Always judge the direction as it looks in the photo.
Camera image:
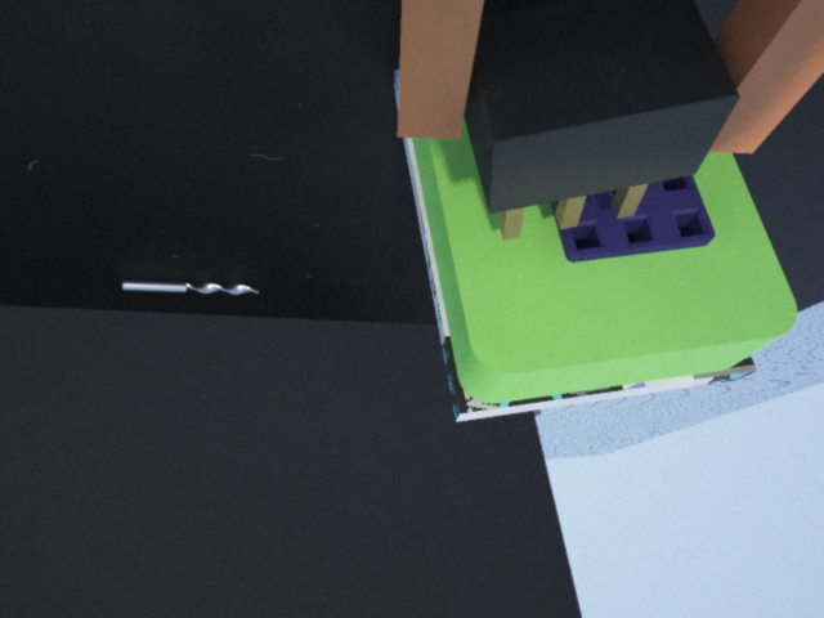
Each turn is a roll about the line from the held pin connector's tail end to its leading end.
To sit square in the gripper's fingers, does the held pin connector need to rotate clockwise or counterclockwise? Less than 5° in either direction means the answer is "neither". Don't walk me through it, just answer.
clockwise
